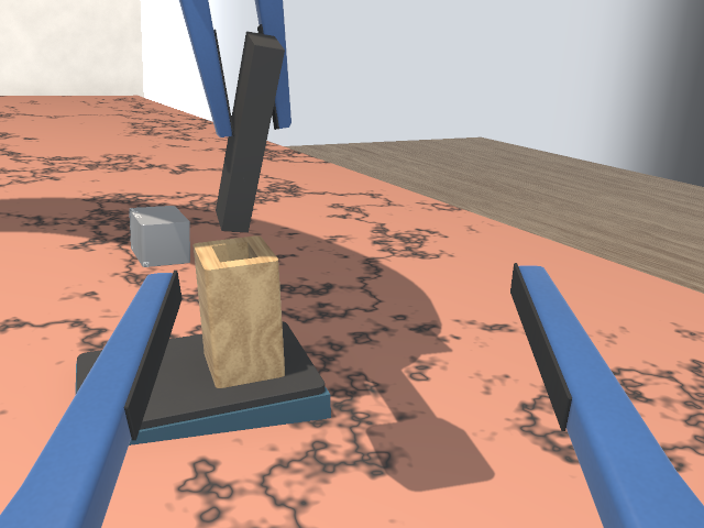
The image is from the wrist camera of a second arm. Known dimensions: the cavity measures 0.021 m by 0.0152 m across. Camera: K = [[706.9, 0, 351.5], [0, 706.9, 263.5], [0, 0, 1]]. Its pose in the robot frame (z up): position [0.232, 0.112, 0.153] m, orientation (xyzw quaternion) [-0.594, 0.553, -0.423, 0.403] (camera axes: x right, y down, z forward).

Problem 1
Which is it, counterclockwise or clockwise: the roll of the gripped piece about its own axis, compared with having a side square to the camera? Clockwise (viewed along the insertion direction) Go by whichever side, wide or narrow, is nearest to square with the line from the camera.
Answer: Counterclockwise

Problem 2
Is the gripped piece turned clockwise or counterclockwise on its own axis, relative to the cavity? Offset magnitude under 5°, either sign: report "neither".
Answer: neither

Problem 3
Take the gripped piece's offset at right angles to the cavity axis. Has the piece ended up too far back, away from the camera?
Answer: Yes

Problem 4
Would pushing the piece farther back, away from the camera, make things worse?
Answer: Yes

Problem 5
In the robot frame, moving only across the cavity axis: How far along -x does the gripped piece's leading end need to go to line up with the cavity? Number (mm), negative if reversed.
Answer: 3.8

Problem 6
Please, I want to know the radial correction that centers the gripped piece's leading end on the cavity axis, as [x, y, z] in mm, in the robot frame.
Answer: [-3.8, -0.9, 0.0]

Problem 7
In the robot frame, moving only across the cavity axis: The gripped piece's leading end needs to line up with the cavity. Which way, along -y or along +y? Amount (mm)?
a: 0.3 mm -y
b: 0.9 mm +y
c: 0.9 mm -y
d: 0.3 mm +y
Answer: c

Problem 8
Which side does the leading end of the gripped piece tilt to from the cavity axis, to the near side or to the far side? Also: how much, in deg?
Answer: Far side, 12°

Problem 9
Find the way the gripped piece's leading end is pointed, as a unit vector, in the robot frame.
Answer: [0.18, 0.19, -0.96]
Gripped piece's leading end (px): x=231, y=222
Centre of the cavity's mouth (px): x=234, y=251
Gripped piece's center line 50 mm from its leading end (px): x=253, y=104
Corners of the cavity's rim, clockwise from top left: x=211, y=246, x=247, y=241, x=258, y=257, x=219, y=262
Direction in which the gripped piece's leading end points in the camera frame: [-0.24, 0.84, 0.48]
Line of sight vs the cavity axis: 71°

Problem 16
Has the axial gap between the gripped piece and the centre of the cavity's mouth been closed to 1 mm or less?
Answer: No
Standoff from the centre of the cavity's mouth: 11.5 mm
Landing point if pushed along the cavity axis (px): x=233, y=248
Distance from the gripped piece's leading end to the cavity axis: 3.9 mm
